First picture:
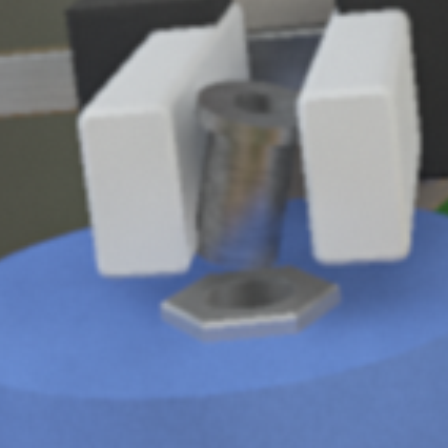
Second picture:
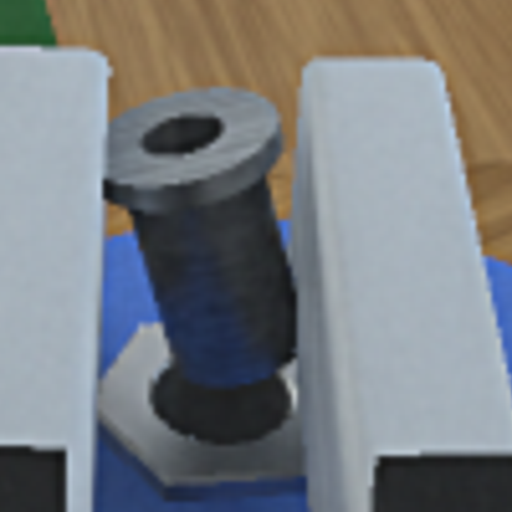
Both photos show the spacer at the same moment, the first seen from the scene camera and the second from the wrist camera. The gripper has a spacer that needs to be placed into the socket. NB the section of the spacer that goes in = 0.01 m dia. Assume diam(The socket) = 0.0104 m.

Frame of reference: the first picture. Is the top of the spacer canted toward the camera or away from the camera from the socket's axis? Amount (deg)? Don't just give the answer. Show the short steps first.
If it were straight, the spacer would be seen about 73° from end-on
It's seen about 64° from end-on
Its top leans 73 - 64 = 9° toward the camera, so its tip points away from the camera
=> toward, 9°
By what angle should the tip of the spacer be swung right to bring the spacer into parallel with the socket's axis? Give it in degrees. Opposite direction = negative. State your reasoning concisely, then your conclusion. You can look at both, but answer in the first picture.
Tip at (235, 249)
10 mm back along its center line: (247, 169)
If it were straight, that would be at (225, 164)
The difference has a component of 21.2 px right
At about 8.9 px/mm, that's 21.2 / 8.9 = 2.4 mm
Its top leans asin(2.4 / 10) = 14° that way, so its tip points left
=> 14
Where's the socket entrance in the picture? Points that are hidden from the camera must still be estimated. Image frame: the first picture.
(249, 292)
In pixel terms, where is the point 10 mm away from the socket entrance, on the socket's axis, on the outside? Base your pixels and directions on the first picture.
(239, 208)
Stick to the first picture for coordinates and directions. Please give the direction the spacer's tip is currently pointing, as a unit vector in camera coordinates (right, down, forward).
[-0.12, 0.94, 0.33]
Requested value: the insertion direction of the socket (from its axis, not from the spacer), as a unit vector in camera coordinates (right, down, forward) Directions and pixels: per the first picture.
[0.12, 0.98, 0.17]
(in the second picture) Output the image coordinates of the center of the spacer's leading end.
(239, 346)
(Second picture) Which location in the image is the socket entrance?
(222, 394)
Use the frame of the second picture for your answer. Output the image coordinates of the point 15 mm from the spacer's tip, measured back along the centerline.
(192, 172)
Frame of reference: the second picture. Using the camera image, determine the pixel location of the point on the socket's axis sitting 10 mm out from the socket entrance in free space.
(228, 292)
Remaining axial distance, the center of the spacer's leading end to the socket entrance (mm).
5.2 mm
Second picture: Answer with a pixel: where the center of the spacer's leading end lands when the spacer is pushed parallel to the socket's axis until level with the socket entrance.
(236, 397)
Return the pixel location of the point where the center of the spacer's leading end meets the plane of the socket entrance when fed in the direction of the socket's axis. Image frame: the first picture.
(240, 292)
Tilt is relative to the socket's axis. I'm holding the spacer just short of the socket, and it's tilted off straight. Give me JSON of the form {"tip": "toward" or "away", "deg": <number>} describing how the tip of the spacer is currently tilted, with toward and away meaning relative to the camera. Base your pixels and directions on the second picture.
{"tip": "toward", "deg": 6}
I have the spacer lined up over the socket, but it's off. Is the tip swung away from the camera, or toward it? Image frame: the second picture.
Toward the camera.
